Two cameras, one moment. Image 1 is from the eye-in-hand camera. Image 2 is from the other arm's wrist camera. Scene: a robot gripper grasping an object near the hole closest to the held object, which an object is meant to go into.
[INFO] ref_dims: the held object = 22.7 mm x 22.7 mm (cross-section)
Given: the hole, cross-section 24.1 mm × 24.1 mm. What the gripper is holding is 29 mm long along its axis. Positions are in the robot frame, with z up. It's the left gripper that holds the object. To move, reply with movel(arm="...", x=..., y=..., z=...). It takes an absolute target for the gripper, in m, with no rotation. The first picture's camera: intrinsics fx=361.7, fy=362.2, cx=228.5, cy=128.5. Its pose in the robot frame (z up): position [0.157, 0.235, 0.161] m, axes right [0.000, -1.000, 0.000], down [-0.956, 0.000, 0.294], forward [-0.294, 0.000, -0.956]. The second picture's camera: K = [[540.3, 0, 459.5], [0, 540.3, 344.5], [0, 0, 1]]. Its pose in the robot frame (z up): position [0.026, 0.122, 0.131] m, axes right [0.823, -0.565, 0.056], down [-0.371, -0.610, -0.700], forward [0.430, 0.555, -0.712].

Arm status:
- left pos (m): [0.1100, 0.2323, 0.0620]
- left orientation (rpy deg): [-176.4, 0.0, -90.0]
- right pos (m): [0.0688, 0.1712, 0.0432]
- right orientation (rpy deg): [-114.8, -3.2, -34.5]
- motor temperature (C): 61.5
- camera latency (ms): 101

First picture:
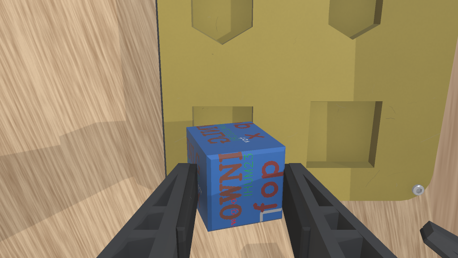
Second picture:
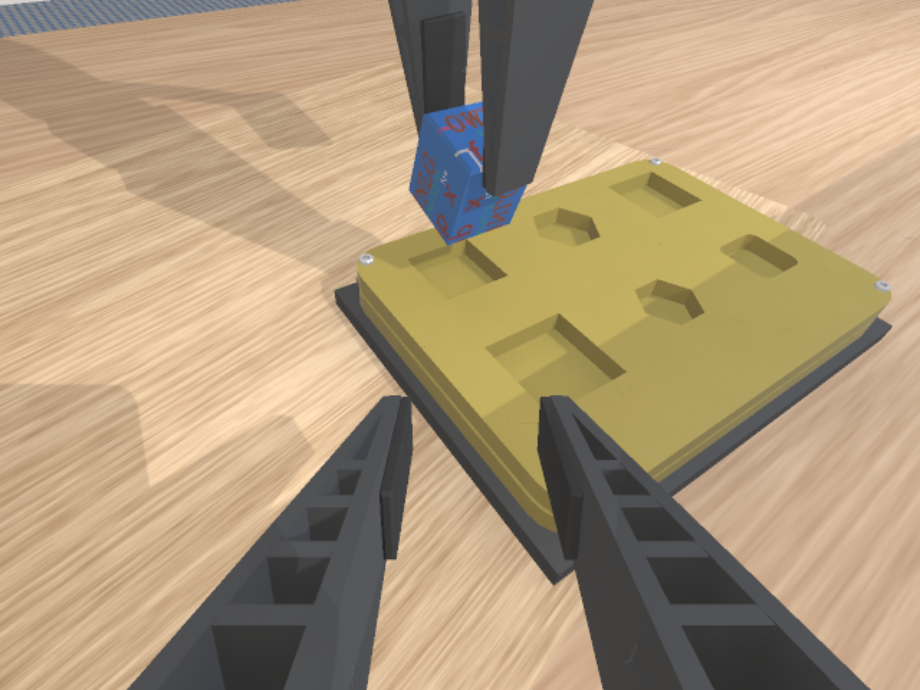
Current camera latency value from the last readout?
101 ms
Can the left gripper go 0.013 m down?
movel(arm="left", x=0.1100, y=0.2323, z=0.0490)
